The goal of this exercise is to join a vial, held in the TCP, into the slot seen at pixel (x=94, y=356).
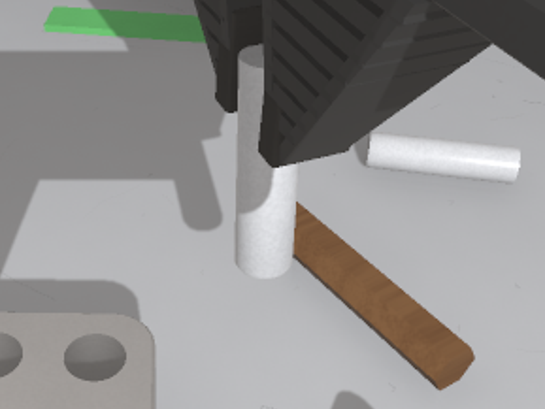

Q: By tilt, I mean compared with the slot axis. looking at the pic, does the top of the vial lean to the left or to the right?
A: left
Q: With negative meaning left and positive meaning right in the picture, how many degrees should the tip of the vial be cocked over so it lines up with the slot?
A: -2°
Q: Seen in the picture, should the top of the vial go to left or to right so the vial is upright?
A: right
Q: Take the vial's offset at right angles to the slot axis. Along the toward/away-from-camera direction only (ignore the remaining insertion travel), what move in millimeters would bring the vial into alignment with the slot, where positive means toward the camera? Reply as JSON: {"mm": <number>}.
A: {"mm": 8.4}
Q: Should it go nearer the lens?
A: Yes
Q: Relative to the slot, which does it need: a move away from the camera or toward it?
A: toward
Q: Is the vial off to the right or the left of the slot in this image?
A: The right
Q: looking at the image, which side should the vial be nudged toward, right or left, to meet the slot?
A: left
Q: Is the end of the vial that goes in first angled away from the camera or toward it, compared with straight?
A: toward
